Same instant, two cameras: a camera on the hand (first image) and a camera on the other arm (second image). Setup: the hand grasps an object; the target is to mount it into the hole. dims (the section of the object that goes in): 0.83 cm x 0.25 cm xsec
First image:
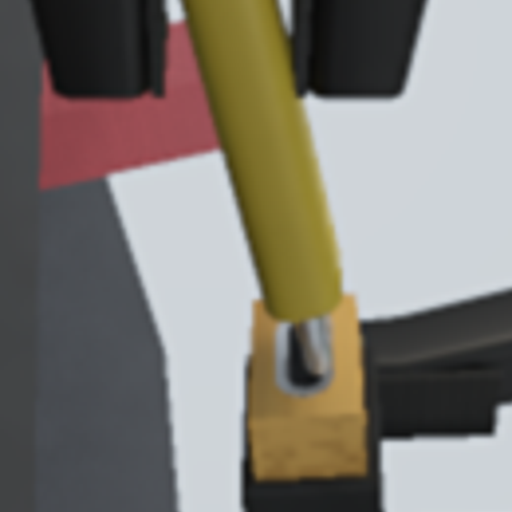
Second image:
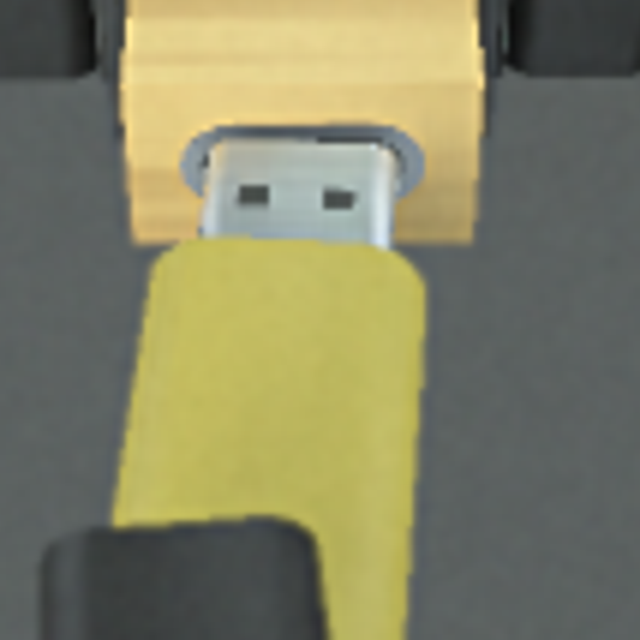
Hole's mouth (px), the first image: (304, 353)
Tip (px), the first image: (320, 346)
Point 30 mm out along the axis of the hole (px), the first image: (276, 73)
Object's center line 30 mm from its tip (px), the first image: (244, 51)
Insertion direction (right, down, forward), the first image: [0.11, 0.86, 0.50]
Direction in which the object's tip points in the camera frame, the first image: [0.24, 0.88, 0.40]
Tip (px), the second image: (303, 156)
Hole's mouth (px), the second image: (302, 165)
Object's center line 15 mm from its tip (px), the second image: (271, 448)
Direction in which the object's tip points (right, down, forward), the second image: [0.08, -0.71, 0.70]
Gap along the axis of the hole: 1 mm
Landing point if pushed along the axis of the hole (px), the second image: (303, 142)
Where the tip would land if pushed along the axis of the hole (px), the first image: (320, 353)
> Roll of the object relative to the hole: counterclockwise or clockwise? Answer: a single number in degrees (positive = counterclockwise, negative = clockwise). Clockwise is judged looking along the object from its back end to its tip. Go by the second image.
2
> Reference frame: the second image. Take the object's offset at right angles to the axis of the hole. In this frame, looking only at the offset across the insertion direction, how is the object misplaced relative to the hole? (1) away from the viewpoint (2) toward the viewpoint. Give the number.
2
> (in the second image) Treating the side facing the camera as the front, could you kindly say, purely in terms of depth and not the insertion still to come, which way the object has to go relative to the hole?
Toward the back
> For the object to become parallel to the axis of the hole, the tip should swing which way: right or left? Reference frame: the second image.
Left
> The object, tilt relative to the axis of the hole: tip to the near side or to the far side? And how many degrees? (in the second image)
Near side, 8°
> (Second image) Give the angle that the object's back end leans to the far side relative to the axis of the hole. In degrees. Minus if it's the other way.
8
